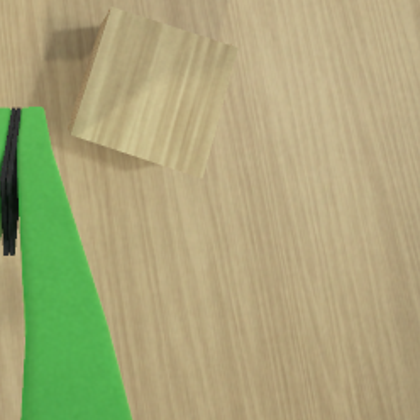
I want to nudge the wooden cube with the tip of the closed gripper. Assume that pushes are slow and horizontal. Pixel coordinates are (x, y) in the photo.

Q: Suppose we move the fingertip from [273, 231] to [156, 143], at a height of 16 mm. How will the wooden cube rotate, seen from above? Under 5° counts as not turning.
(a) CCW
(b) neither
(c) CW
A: c
